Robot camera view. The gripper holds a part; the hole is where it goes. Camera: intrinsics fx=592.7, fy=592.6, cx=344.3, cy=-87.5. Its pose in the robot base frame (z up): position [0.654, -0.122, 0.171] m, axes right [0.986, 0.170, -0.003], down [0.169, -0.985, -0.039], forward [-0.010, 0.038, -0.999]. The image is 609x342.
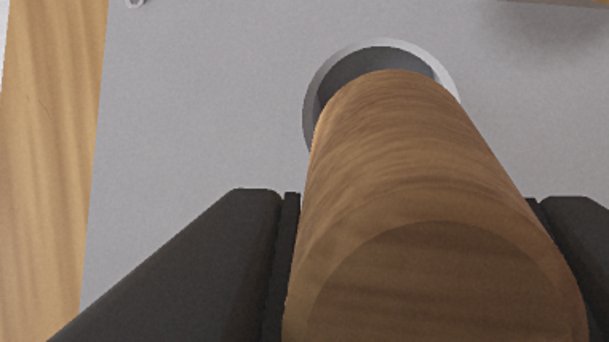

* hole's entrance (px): (382, 118)
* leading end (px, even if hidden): (392, 147)
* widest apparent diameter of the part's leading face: 138 px
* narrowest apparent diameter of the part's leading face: 135 px
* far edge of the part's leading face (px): (406, 214)
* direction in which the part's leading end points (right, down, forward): [0.00, 0.04, 1.00]
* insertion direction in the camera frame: [0.00, 0.04, 1.00]
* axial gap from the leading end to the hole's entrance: 20.0 mm
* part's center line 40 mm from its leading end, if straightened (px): (424, 292)
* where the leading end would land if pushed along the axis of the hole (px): (384, 111)
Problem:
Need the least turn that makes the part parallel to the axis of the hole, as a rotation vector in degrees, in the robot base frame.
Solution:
[0, 0, 0]
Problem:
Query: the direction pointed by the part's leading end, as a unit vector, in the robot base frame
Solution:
[0.00, 0.00, -1.00]
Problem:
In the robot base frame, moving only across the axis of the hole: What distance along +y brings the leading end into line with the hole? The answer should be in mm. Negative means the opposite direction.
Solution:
-1.5
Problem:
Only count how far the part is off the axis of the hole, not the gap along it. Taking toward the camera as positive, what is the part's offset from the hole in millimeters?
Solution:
1.2 mm
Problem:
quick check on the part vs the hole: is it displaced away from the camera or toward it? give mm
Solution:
toward the camera, 1.2 mm
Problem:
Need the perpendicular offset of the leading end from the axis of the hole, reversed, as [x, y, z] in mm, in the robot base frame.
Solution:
[-0.3, -1.5, 0.0]
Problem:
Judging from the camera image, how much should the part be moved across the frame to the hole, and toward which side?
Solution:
0.8 mm toward the left
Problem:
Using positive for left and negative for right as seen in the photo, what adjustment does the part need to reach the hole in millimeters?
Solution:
+0.8 mm
